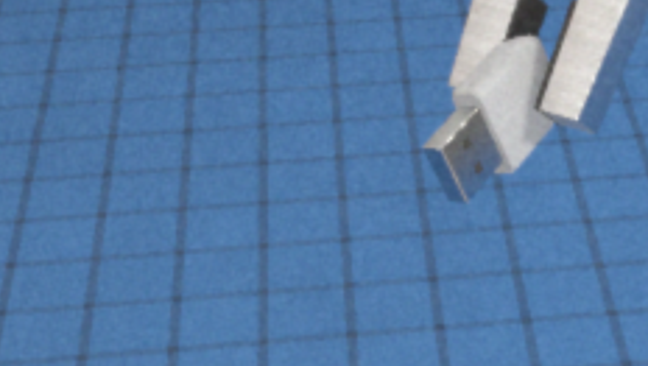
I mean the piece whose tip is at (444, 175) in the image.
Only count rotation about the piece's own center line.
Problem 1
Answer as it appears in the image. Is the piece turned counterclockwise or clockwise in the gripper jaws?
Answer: counterclockwise

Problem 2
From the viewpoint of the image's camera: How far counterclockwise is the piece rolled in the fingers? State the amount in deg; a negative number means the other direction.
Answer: 16

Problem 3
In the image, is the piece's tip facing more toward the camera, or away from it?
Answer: toward

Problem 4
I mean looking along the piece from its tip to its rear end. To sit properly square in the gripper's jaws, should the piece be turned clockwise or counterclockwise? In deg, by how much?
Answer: 16° clockwise

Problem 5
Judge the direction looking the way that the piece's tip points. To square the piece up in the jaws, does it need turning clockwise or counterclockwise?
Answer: counterclockwise
